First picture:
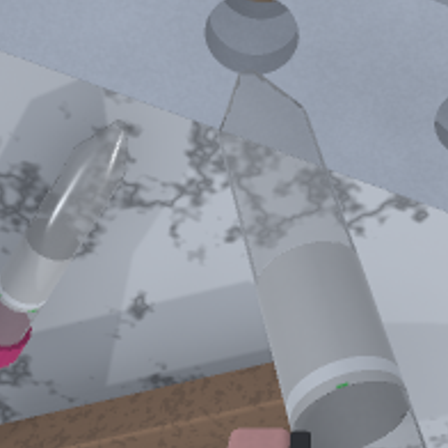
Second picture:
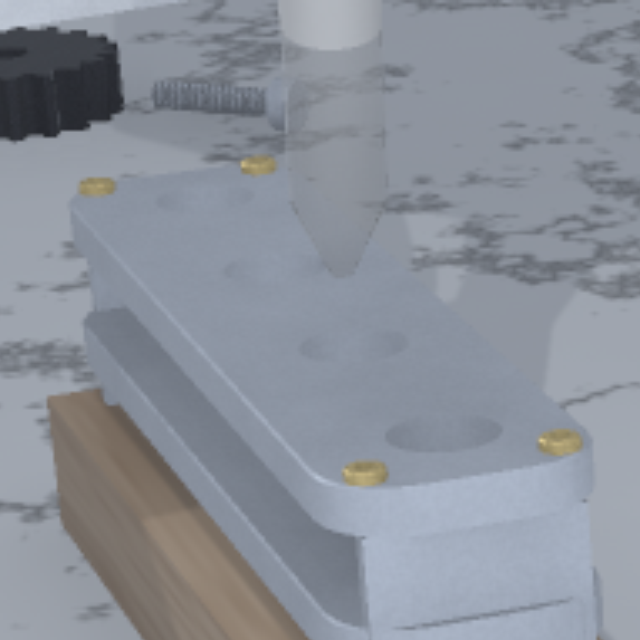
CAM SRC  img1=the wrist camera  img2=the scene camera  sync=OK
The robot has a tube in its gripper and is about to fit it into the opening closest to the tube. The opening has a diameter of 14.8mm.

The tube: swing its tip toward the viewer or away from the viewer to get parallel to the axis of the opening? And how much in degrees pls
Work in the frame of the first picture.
away, 7 degrees

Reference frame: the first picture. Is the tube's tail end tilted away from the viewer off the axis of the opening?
yes

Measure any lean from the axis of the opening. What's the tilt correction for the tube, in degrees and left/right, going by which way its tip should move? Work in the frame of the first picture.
16° right

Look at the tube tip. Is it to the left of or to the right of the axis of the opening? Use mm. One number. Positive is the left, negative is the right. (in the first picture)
-0.3

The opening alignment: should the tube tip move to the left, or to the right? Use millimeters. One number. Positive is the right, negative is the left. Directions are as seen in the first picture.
-0.3

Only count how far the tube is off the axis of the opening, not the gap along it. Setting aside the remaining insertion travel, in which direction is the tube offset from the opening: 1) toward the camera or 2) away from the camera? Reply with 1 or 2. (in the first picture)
2
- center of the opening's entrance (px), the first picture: (251, 34)
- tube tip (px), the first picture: (247, 76)
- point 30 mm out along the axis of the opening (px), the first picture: (235, 147)
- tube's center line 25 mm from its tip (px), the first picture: (285, 200)
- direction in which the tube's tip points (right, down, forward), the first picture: [-0.27, -0.60, 0.75]
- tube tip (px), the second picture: (341, 271)
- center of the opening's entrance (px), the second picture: (354, 345)
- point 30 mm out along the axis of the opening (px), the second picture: (335, 127)
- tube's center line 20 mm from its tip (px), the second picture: (336, 143)
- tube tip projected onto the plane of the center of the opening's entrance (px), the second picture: (348, 347)
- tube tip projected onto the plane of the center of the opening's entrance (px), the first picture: (253, 41)

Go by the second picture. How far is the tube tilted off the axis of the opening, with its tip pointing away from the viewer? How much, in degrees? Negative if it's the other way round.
18
